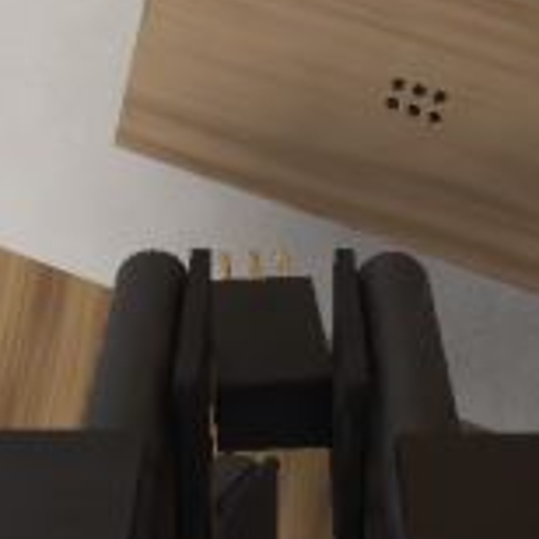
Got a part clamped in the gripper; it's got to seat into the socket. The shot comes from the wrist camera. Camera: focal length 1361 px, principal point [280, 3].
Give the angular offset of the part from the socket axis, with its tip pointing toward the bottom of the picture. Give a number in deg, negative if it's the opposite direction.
-4
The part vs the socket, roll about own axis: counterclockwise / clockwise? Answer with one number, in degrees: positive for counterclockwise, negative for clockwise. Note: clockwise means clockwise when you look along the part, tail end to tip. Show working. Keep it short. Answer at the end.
Across its tip, its midline runs from [219, 268] to [284, 266]
Matched to the socket, that would run from [220, 262] to [283, 272]
So it's rolled about 13° counterclockwise
Final answer: +13
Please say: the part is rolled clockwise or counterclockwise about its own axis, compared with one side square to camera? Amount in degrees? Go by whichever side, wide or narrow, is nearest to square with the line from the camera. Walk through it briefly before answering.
Across its tip, its midline runs from [219, 268] to [284, 266]
Square to the camera, that would run from [219, 273] to [284, 262]
So it's rolled about 8° clockwise
Final answer: clockwise, 8°
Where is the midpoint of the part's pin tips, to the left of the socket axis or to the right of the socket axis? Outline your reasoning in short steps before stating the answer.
Tip at [252, 267], socket at [415, 101]
Gap along the axis ≈ 43.8 mm
Pushed straight in, it lands at [362, 115]
Its miss has a component of 53.7 px left
Scale that way ≈ 8.42 px/mm
Offset = 53.7 / 8.42 = 6.4 mm
Final answer: left
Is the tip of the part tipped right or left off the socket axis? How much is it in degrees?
left, 22°
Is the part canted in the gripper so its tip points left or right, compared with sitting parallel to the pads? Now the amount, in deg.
left, 6°
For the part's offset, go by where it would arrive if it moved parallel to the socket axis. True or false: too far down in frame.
True
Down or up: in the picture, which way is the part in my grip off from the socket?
down
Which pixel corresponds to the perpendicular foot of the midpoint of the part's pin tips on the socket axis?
[322, 250]
